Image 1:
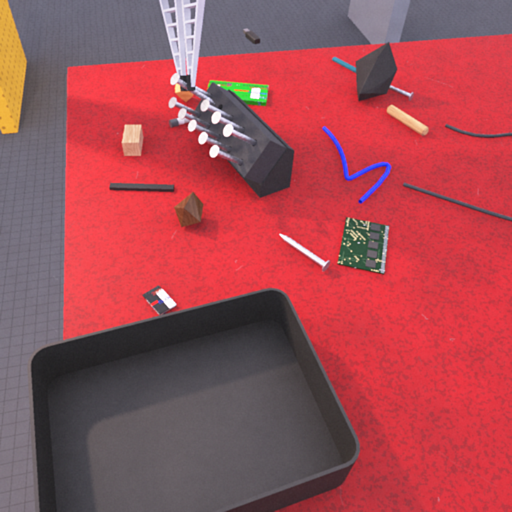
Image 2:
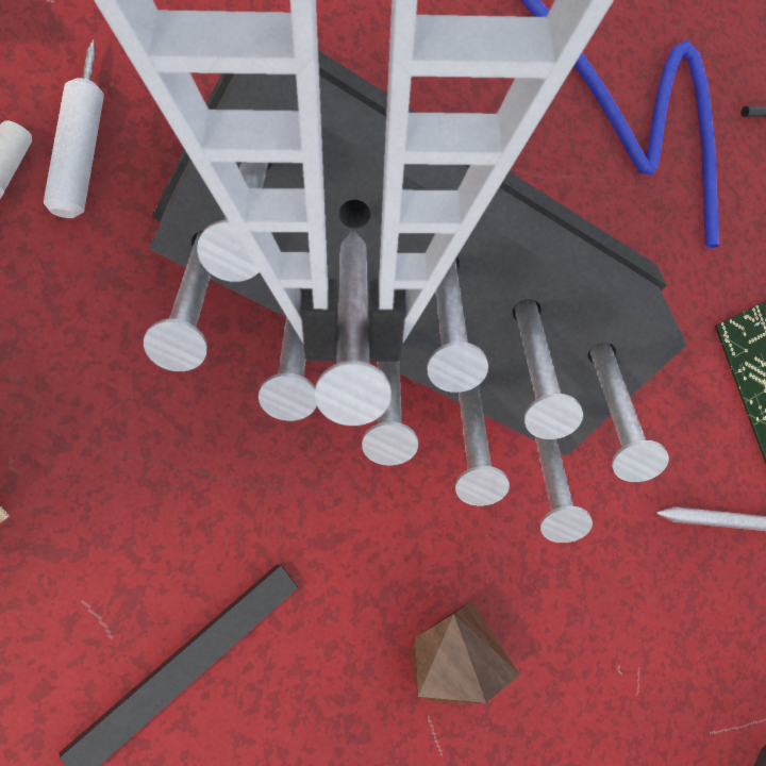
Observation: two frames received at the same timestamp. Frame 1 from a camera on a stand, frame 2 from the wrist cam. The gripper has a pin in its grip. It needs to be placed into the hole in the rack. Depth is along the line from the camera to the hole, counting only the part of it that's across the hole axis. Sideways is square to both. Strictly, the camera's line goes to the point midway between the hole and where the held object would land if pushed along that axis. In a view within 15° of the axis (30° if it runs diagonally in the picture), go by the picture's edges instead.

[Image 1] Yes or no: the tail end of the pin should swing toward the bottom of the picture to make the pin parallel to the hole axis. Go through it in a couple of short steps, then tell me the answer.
Tip at (215, 104)
50 mm back along its center line: (184, 85)
If it were straight, that would be at (183, 88)
The difference has a component of 3.4 px toward the top of the picture
At about 0.93 px/mm, that's 3.4 / 0.93 = 3.7 mm
Its tail end leans asin(3.7 / 50) = 4° that way, so its tip points toward the bottom of the picture
=> yes
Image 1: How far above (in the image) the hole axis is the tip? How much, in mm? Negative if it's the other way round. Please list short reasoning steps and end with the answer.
Tip at (215, 104), hole at (220, 107)
Gap along the axis ≈ 8.7 mm
Pushed straight in, it lands at (220, 107)
Its miss has a component of 0.0 px toward the bottom of the picture
Scale that way ≈ 0.86 px/mm
Offset = 0.0 / 0.86 = 0.0 mm
=> 0.0
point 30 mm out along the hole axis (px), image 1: (202, 97)
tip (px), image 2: (353, 231)
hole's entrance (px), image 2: (354, 214)
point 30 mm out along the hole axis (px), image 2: (352, 281)
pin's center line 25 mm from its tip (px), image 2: (353, 283)
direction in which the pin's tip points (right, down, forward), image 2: [-0.03, -0.58, 0.81]
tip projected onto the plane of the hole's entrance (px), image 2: (354, 214)
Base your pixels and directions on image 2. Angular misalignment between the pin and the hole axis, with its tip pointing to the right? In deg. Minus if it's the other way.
-1
